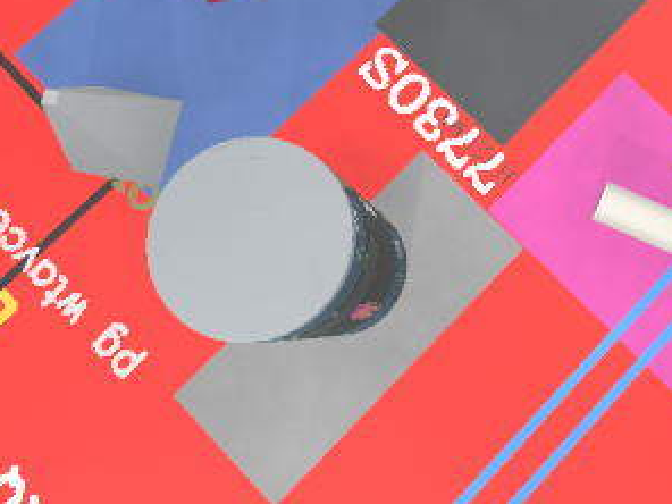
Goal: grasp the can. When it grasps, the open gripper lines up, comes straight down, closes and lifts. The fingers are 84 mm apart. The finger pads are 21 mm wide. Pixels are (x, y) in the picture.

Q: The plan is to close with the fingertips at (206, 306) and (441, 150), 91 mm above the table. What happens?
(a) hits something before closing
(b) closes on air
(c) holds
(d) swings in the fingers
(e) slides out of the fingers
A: c
